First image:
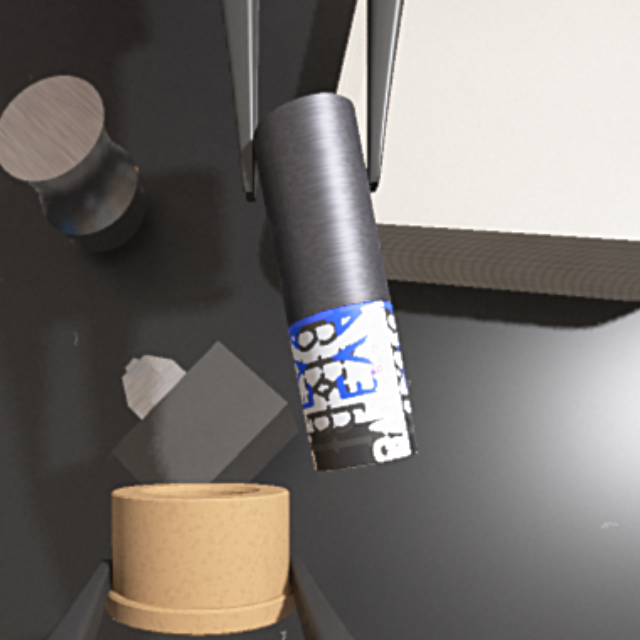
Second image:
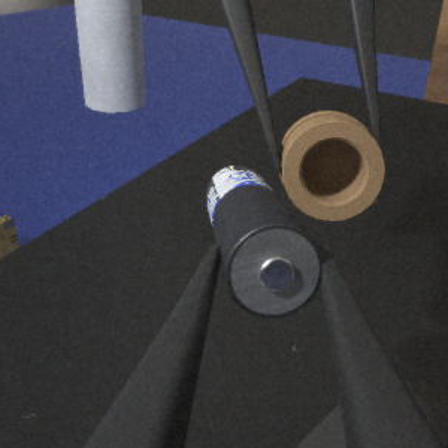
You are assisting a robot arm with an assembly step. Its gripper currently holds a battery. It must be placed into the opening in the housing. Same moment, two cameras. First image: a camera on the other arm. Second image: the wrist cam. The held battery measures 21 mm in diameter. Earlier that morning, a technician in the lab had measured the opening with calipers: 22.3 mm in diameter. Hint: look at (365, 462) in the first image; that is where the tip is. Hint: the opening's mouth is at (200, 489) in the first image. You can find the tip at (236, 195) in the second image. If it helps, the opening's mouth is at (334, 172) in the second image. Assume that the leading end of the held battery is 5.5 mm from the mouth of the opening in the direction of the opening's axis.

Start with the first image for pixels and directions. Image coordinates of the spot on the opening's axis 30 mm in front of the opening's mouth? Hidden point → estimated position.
(199, 343)
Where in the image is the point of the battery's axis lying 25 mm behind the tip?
(343, 343)
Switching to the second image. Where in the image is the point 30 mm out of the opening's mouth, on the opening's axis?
(345, 192)
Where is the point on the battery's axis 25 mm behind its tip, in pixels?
(246, 215)
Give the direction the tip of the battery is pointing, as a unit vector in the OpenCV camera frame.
[-0.20, -0.20, 0.96]
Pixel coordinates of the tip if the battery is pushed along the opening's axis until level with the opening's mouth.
(238, 191)
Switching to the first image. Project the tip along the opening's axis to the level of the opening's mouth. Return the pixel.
(365, 488)
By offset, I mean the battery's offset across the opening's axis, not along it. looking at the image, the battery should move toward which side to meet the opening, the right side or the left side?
the left side
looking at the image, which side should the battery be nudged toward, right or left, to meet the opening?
left
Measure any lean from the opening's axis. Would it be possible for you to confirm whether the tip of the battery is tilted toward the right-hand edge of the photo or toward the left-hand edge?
It is tilted toward the right-hand edge.
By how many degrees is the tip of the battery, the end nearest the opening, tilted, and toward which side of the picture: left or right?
10.9° to the right
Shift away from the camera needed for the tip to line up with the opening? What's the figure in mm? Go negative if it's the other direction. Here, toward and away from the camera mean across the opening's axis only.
-5
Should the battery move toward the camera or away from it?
toward
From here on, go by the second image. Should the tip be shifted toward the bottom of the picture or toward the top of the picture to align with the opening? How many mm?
7 mm up
